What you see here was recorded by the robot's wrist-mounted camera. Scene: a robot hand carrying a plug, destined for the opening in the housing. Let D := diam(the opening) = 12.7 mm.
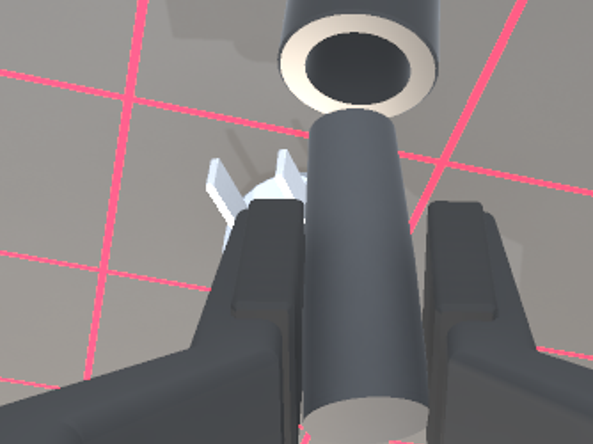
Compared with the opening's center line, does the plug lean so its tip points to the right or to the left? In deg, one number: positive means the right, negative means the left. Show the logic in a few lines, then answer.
Tip at [352, 133]
30 mm back along its center line: [366, 390]
If it were straight, that would be at [330, 377]
The difference has a component of 37.2 px to the right
At about 10.47 px/mm, that's 37.2 / 10.47 = 3.6 mm
Its back end leans asin(3.6 / 30) = 7° that way, so its tip points to the left
=> -7

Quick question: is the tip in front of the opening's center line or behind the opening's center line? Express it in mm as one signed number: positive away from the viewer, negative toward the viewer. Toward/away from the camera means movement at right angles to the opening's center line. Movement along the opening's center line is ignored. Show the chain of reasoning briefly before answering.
Tip at [352, 133], opening at [357, 69]
Gap along the axis ≈ 9.9 mm
Pushed straight in, it lands at [357, 69]
Its miss has a component of 0.5 px toward the viewer
Scale that way ≈ 5.73 px/mm
Offset = 0.5 / 5.73 = 0.1 mm
=> -0.1

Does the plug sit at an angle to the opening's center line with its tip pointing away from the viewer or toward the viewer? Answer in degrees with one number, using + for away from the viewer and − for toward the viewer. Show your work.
If it were straight, the plug would be seen about 50° from end-on
It's seen about 56° from end-on
Its back end leans 56 - 50 = 6° away from the viewer, so its tip points toward the viewer
=> -6

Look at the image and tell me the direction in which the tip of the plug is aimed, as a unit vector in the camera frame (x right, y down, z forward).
[-0.07, -0.79, 0.61]

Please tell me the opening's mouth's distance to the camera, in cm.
13.3 cm
